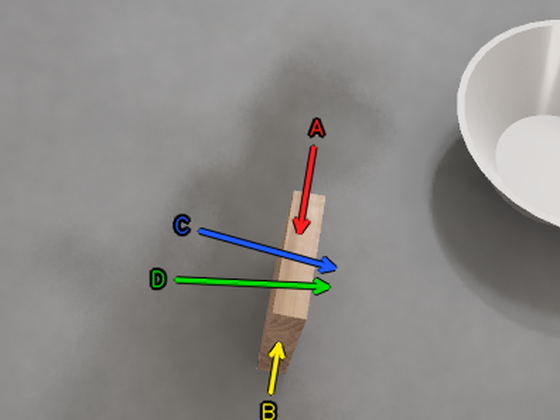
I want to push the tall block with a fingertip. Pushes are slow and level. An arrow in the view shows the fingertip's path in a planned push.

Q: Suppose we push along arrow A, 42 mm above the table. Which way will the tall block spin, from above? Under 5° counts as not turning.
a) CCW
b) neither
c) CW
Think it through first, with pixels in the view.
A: The push goes from (313, 147) to (299, 231).
In the view, it goes mostly down.
The center of mass is at (289, 287). Projected to the push's height, it's at (291, 280).
The push's line passes through the center of mass.
Pushing down, through the center of mass, slides it with almost no turn.
Answer: b
